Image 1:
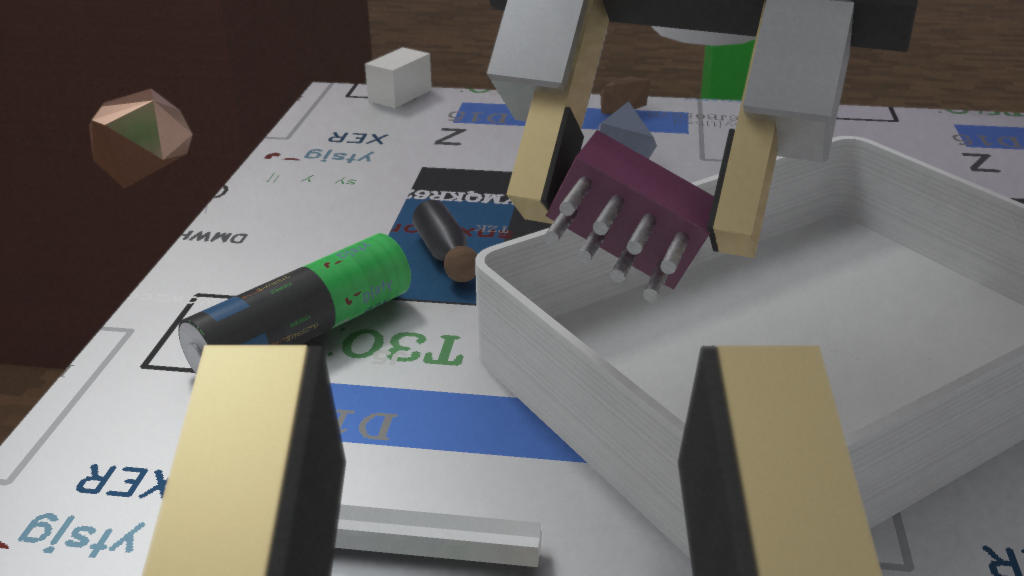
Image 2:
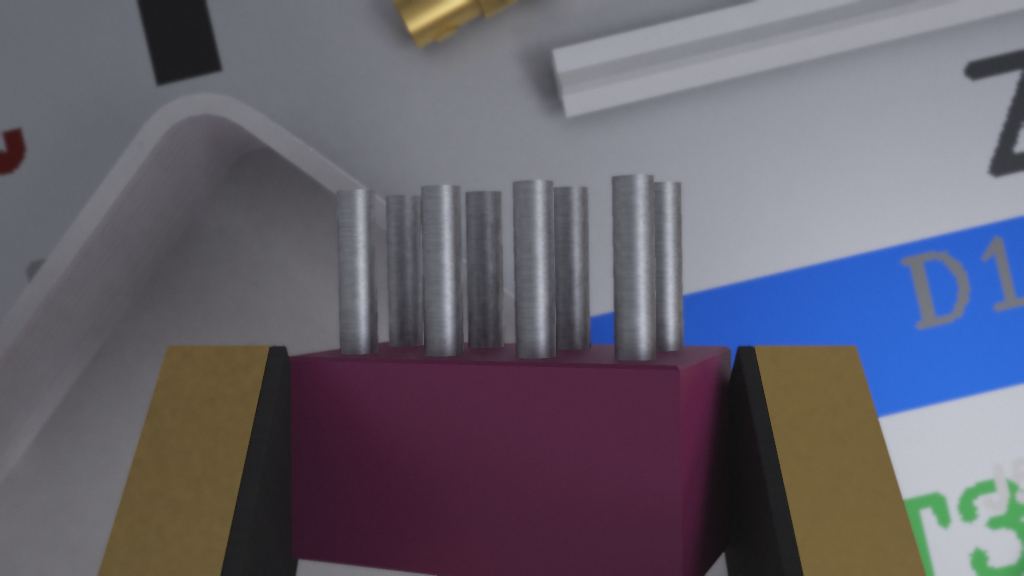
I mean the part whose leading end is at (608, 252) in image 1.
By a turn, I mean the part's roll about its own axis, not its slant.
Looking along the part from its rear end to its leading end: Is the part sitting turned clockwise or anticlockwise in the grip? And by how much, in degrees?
24 deg anticlockwise
